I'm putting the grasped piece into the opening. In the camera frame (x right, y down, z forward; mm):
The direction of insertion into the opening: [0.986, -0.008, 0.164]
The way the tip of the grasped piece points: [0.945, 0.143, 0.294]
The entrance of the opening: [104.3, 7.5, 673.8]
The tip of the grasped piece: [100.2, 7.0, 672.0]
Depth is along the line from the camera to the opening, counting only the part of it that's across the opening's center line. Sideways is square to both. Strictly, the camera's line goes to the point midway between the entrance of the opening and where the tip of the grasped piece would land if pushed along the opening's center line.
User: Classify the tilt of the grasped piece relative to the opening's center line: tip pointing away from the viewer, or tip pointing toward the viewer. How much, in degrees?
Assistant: 8 deg away
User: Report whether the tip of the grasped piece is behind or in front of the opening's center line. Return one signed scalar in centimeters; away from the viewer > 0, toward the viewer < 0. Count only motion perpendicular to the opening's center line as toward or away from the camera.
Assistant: -0.1
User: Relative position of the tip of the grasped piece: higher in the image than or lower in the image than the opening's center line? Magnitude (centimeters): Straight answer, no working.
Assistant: 0.1 cm higher
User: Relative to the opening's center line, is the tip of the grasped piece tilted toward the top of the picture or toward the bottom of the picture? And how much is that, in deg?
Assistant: 9 deg down
